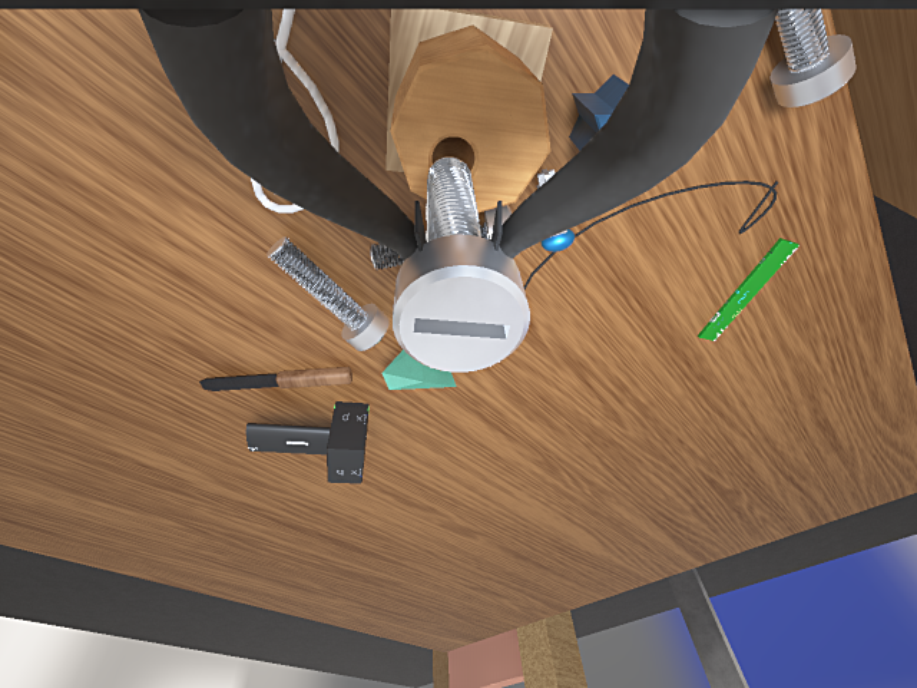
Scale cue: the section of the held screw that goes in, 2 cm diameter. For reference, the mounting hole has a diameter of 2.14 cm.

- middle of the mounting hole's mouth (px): (453, 160)
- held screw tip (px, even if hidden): (449, 178)
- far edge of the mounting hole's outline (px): (456, 181)
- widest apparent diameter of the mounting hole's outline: 44 px
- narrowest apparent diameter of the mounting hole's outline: 43 px
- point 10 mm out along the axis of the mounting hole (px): (454, 168)
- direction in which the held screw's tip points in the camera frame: [-0.05, -0.67, 0.74]
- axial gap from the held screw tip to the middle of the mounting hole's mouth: 28.0 mm
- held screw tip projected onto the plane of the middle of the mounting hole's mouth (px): (446, 156)
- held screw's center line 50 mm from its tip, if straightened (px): (456, 232)
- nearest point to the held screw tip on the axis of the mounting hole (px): (457, 182)
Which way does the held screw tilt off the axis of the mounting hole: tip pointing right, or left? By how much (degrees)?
right, 1 degree
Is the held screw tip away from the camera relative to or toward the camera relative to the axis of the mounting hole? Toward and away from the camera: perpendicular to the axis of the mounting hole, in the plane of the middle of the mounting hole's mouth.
toward
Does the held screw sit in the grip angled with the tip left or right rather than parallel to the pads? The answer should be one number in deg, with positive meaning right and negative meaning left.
-3
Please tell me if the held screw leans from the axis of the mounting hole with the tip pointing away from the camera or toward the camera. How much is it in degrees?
0 degrees
